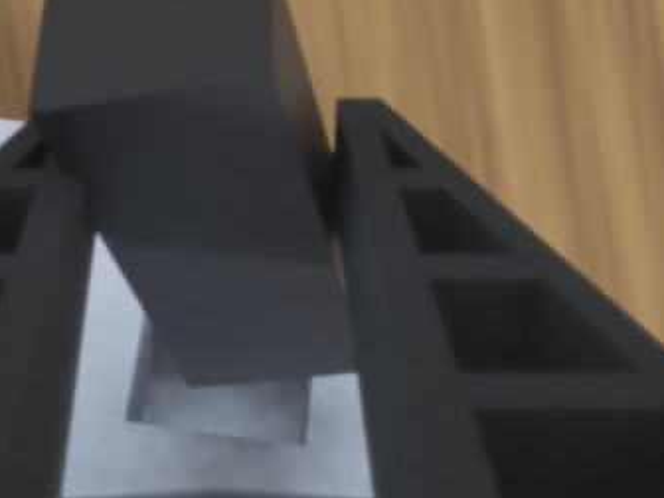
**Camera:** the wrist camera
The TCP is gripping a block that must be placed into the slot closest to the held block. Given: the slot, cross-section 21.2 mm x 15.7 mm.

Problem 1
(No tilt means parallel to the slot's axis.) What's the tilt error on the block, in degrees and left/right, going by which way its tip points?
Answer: 14° right
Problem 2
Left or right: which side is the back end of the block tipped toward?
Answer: Left
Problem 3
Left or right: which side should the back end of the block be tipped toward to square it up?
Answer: Right
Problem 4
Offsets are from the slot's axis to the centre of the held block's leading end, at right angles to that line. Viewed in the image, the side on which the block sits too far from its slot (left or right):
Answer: Right
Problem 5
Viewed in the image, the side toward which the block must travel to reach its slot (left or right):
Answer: Left
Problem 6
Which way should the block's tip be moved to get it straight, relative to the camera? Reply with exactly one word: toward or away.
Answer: away
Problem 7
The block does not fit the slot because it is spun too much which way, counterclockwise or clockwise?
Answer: counterclockwise
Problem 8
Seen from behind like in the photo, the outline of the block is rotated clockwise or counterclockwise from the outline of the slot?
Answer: counterclockwise
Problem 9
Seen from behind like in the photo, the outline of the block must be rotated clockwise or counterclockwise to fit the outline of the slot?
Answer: clockwise
